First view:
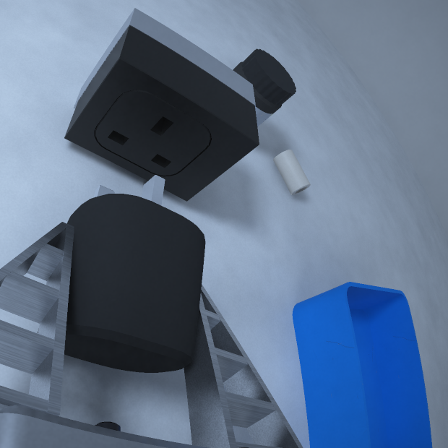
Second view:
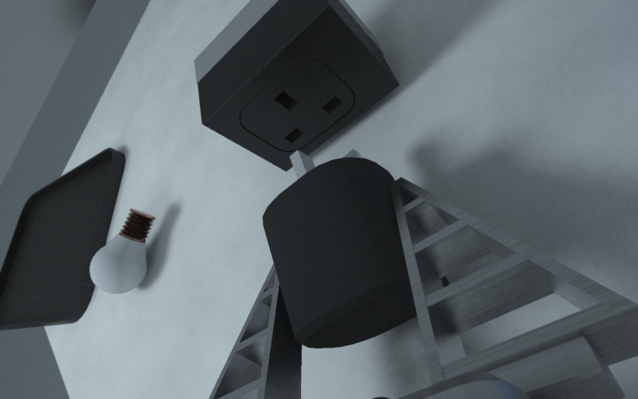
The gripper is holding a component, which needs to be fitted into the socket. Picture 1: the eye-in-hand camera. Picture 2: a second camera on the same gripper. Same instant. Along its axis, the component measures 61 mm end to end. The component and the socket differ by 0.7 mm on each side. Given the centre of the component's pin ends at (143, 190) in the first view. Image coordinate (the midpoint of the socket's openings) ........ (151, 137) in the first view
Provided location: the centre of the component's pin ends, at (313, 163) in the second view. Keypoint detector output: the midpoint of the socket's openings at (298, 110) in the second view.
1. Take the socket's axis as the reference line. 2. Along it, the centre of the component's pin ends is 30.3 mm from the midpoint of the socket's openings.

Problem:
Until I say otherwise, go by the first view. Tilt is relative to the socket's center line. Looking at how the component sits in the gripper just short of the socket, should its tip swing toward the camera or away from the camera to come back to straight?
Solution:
Its tip should swing 5° away from the camera.
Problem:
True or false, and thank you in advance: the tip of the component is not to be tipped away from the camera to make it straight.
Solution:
False
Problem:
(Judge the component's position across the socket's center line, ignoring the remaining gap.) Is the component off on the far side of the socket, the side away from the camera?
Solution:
No
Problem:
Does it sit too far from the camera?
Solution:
No.
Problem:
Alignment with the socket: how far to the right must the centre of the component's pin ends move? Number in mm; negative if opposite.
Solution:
-0.1
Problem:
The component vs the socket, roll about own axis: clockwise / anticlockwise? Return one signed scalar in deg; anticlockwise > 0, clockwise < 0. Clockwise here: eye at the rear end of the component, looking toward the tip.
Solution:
0
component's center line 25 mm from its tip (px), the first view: (132, 250)
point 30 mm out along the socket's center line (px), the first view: (142, 191)
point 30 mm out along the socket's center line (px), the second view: (315, 163)
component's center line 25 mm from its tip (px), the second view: (335, 218)
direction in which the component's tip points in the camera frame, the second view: [-0.30, -0.79, 0.53]
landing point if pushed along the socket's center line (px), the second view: (296, 109)
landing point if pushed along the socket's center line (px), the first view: (152, 135)
